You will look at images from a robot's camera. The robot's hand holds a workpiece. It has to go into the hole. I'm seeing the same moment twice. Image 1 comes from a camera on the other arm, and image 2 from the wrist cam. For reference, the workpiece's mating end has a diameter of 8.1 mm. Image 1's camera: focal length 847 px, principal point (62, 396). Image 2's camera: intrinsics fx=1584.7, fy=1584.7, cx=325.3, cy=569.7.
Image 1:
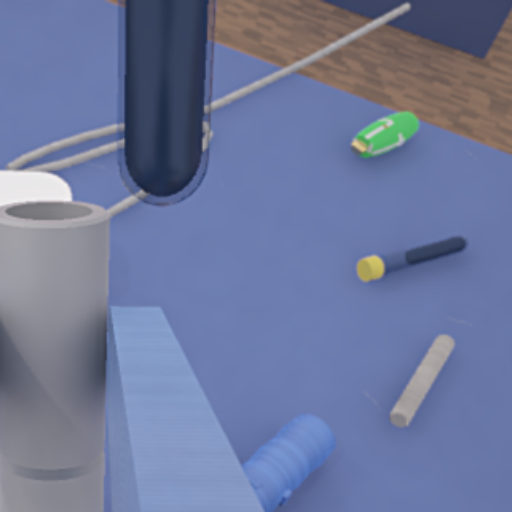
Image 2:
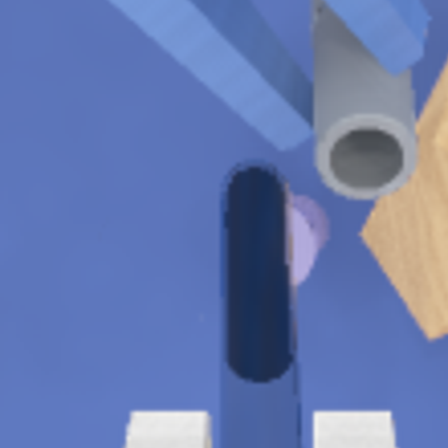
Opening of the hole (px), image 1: (49, 210)
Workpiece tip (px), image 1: (161, 204)
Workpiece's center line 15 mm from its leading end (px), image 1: (166, 23)
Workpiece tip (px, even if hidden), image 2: (254, 174)
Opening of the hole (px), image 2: (366, 159)
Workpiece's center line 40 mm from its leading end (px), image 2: (261, 416)
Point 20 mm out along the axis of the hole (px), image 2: (373, 269)
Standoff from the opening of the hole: 2.2 mm
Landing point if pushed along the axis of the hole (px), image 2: (255, 162)
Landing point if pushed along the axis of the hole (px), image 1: (160, 229)

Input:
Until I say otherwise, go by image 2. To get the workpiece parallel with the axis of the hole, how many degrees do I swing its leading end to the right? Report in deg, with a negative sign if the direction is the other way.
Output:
1

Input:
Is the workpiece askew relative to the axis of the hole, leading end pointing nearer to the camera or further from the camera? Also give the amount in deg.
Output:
0°

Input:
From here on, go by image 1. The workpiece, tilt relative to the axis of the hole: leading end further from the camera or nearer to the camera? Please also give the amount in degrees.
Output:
Nearer, 1°

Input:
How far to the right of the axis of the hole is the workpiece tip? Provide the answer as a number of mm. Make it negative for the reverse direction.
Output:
10.7

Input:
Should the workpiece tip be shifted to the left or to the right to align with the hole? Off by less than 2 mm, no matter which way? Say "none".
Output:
Left
